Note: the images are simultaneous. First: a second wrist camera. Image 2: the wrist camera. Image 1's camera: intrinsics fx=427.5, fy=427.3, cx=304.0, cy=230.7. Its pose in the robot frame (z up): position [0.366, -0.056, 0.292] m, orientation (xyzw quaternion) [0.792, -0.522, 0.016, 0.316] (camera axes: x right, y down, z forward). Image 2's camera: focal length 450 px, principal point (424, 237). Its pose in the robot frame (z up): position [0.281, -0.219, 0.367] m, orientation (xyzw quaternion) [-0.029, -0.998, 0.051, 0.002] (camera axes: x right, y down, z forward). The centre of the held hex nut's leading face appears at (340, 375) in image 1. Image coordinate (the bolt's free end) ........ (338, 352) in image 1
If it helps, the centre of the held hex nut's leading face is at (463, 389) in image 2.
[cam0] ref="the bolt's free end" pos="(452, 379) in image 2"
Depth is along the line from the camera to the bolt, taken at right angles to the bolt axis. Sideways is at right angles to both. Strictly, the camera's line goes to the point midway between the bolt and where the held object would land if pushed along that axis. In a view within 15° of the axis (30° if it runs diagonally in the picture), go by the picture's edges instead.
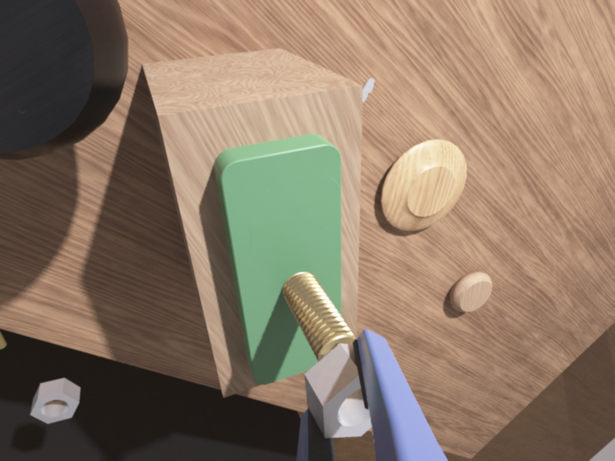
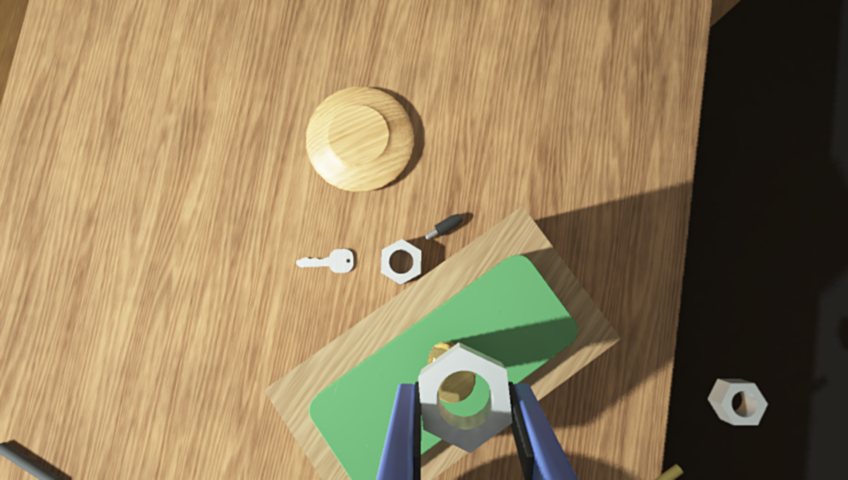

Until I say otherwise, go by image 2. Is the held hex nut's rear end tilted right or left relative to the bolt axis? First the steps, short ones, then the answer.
Leading end at (463, 389)
10 mm back along its center line: (464, 395)
If it were straight, that would be at (466, 395)
The difference has a component of 1.7 px left
At about 2.66 px/mm, that's 1.7 / 2.66 = 0.6 mm
Its rear end leans asin(0.6 / 10) = 3° that way, so its leading end points right
Final answer: Left
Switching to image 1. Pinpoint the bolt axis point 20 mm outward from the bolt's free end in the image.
(360, 388)
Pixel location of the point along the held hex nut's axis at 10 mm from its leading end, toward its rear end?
(352, 393)
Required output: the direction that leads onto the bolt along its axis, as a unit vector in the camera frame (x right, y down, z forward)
[-0.36, -0.48, 0.80]
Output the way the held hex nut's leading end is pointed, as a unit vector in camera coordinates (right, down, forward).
[-0.40, -0.43, 0.81]
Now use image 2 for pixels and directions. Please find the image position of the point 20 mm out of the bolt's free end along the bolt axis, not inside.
(455, 390)
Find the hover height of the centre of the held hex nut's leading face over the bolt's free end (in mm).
9.6
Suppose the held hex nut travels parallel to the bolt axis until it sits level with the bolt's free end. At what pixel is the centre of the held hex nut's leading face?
(461, 384)
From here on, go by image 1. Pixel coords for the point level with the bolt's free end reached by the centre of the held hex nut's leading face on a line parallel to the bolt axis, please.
(331, 358)
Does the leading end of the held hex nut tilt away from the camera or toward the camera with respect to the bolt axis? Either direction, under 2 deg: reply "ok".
ok
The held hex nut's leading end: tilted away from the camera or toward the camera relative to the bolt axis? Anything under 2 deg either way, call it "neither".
neither
